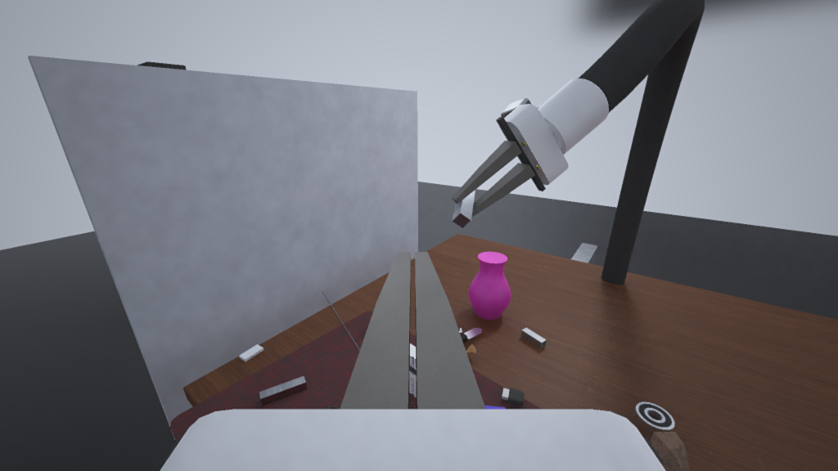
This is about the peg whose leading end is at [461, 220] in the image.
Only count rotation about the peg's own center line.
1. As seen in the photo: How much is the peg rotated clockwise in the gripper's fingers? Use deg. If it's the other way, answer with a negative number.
-19

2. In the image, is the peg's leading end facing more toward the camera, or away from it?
toward

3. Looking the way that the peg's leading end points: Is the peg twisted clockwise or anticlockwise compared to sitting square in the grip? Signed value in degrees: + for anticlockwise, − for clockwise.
-19
